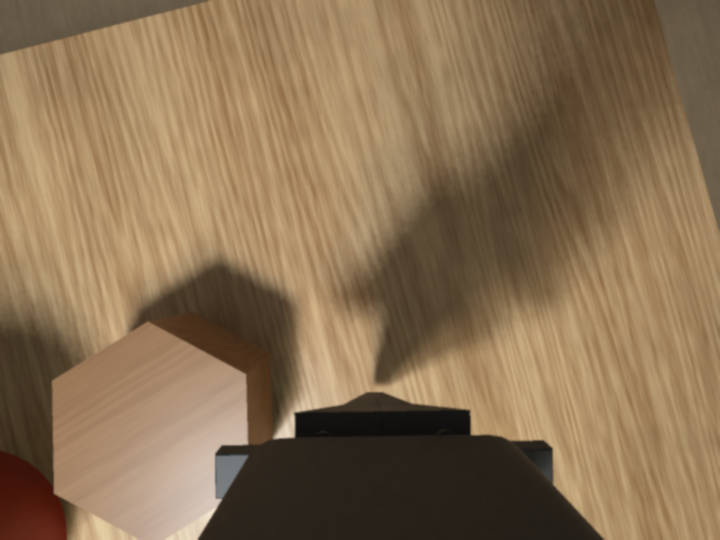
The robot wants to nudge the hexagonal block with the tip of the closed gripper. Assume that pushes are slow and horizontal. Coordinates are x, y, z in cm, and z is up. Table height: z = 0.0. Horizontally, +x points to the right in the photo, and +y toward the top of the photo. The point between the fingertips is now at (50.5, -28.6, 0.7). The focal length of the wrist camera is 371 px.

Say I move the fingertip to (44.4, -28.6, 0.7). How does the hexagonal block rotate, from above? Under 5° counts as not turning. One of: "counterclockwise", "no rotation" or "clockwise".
no rotation
